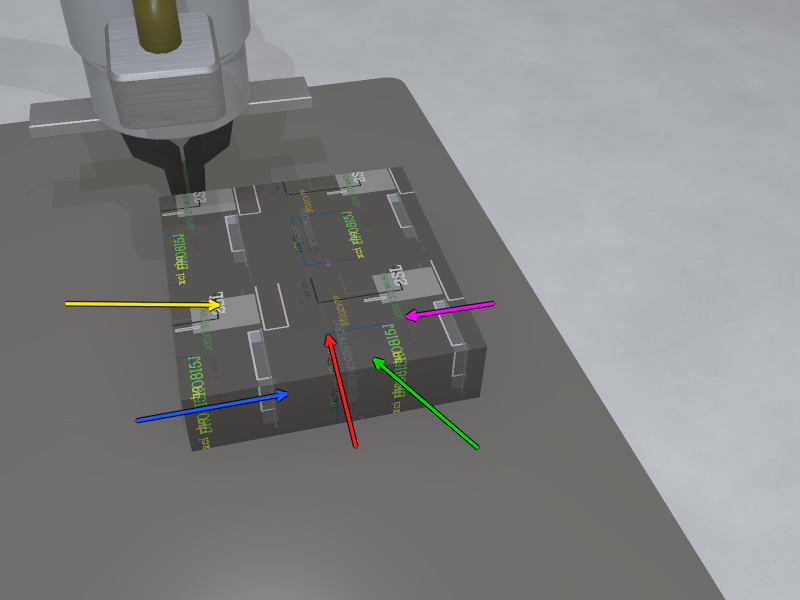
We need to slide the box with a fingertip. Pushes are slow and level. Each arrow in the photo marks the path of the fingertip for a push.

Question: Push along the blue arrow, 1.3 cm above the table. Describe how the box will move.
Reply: It slides, and turns counterclockwise by about 20° (seen from above).
